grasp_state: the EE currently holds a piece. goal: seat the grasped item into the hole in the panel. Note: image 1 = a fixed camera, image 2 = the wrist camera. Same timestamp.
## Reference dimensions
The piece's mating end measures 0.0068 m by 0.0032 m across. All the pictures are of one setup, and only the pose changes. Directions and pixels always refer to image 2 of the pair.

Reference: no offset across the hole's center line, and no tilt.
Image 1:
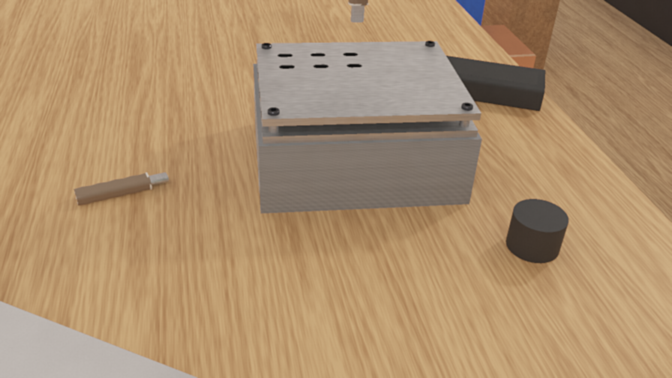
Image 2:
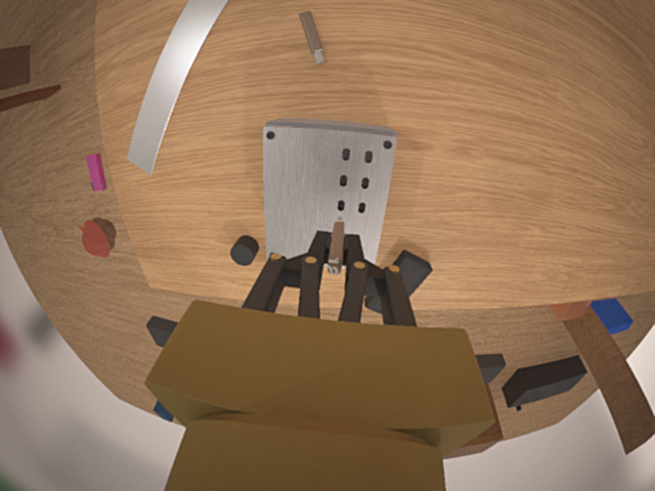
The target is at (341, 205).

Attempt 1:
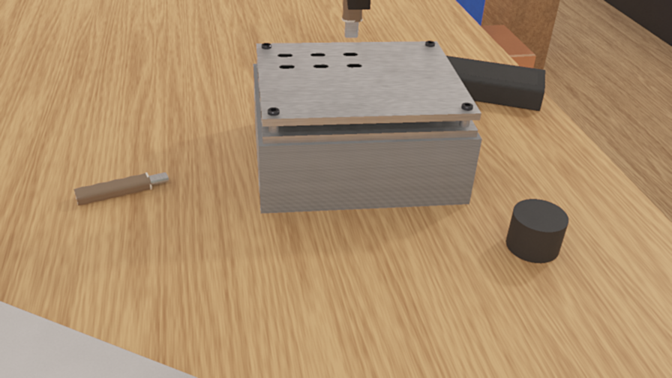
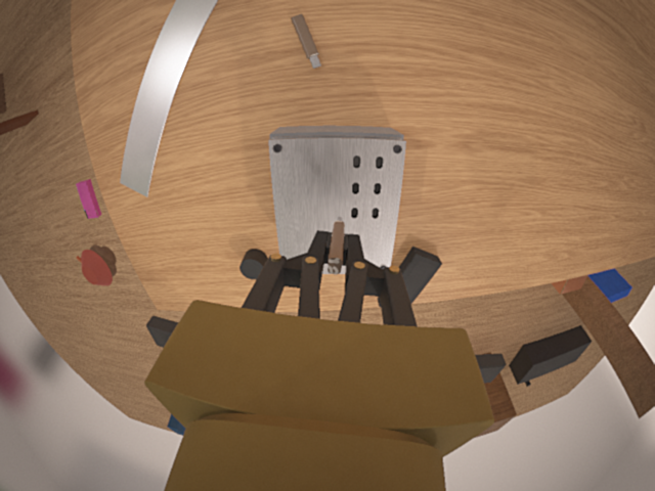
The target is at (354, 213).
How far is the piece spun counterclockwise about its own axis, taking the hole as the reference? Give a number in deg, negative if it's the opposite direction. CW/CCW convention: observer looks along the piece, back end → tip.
-4

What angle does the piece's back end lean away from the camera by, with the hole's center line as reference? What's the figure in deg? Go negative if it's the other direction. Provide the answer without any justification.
-2

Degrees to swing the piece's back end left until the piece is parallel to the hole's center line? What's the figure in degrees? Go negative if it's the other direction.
-4
